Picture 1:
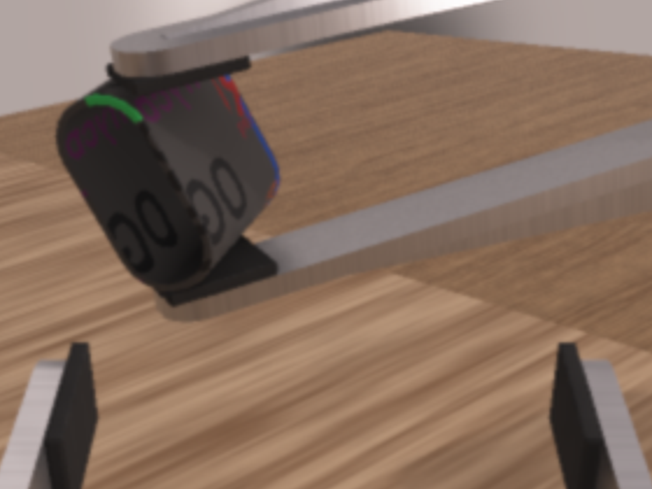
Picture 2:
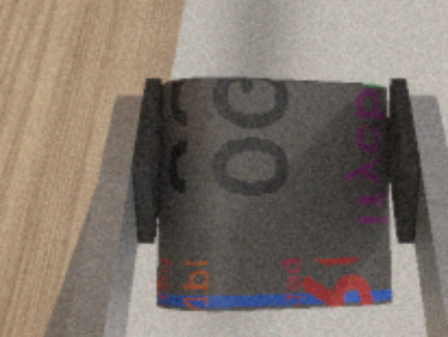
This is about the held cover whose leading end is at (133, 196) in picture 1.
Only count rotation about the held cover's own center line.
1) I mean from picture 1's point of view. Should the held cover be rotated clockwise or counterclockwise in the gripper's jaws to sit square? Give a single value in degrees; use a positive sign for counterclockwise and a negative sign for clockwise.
-23
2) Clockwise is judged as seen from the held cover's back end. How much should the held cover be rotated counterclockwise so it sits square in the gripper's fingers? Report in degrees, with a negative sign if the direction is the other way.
23
